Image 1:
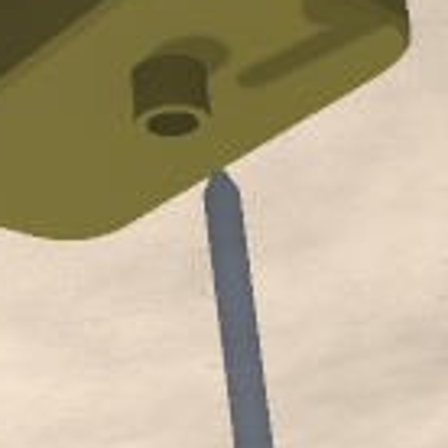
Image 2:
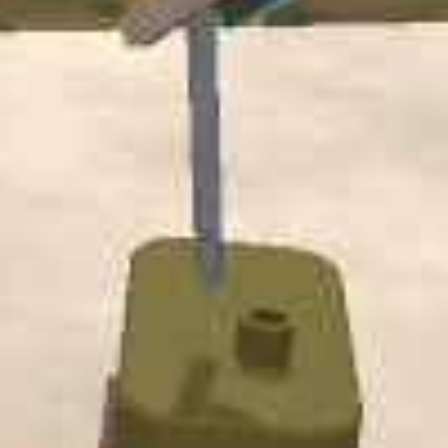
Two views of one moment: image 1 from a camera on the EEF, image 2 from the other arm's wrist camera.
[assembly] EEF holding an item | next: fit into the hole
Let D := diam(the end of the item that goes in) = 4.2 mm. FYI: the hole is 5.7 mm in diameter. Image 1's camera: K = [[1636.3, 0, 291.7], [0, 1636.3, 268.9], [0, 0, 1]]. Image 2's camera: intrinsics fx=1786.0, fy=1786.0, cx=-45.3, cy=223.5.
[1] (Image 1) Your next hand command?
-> Swing the item's back end 9° toward the camera, pivoting on its tip. Move the item 4.6 mm left and 7.8 mm toward the camera. Then push it straight in.
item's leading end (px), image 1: [218, 171]
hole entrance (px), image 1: [172, 124]
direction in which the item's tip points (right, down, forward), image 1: [-0.13, -0.96, 0.24]
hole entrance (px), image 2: [267, 317]
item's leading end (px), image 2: [210, 290]
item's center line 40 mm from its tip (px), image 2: [201, 24]
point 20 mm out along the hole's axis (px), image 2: [282, 191]
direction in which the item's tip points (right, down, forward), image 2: [0.07, 0.95, 0.29]
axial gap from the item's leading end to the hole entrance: 2.3 mm
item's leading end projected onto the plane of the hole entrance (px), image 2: [208, 304]
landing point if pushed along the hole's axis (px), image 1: [217, 153]
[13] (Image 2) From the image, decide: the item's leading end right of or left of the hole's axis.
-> left
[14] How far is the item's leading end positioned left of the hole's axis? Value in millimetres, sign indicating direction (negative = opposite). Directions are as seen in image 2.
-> 8.7
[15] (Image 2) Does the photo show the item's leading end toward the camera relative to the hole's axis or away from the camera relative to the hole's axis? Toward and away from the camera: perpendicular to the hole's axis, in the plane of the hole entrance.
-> away
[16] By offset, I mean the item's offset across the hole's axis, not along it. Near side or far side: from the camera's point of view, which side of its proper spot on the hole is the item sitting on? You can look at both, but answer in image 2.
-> Far side
